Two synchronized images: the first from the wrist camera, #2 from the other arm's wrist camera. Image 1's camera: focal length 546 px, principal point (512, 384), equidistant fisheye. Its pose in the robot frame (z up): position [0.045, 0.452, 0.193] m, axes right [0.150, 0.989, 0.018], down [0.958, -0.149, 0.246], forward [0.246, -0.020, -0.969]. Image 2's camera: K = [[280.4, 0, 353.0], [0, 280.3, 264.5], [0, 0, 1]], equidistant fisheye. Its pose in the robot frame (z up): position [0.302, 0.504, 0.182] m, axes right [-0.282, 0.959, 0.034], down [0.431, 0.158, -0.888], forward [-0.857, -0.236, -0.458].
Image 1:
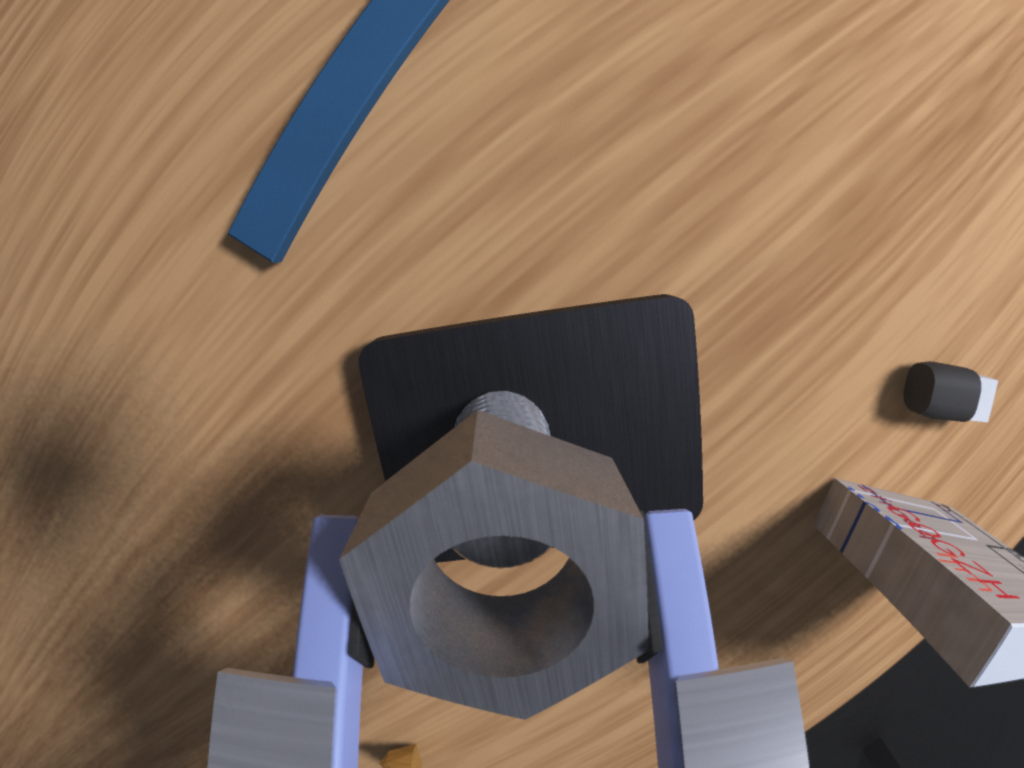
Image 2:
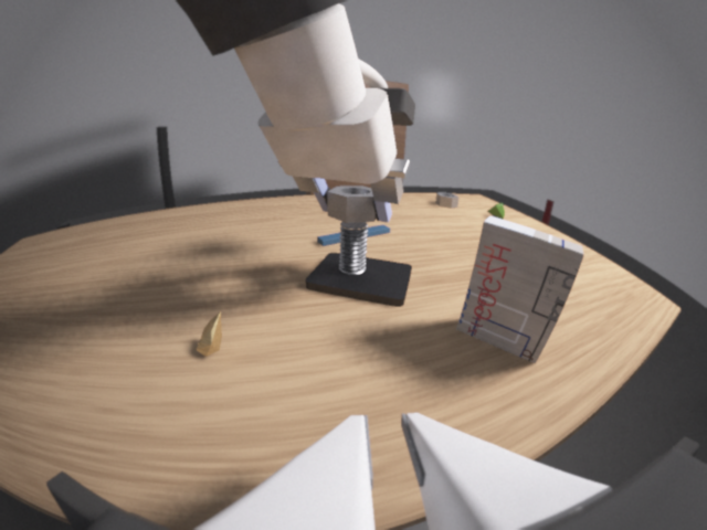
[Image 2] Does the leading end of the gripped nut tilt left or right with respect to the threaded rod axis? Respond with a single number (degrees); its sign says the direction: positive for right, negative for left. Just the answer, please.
0
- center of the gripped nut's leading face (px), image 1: (501, 537)
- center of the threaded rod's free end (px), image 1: (501, 516)
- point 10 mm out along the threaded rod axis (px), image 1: (501, 545)
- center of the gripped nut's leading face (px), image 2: (354, 215)
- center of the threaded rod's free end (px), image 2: (354, 223)
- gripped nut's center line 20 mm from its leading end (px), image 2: (355, 191)
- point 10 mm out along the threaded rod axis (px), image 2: (354, 211)
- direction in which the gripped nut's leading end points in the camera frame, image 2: [-0.04, 0.89, 0.46]
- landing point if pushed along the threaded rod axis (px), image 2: (354, 223)
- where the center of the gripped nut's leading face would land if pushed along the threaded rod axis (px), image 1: (501, 516)
